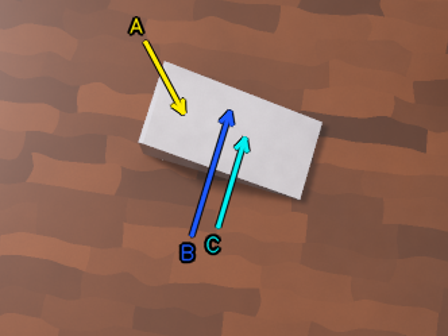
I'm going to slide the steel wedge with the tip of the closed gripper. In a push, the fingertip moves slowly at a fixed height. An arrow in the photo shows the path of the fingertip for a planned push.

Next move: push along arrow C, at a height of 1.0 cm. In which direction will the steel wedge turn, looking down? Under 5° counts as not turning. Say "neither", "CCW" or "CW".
CCW
